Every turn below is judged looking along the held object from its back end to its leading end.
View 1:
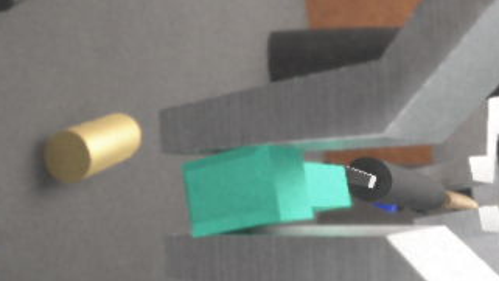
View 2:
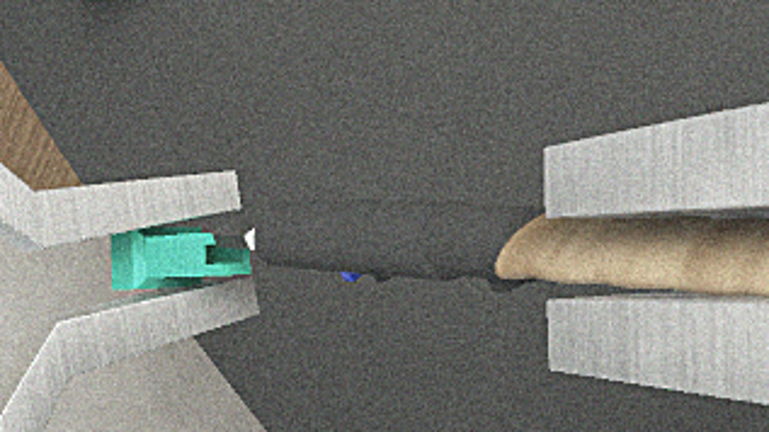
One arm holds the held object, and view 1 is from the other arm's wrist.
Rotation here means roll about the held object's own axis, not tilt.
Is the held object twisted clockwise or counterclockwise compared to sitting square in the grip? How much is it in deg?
30° counterclockwise
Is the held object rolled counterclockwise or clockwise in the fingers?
counterclockwise
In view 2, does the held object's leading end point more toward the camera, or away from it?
away
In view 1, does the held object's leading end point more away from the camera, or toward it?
toward
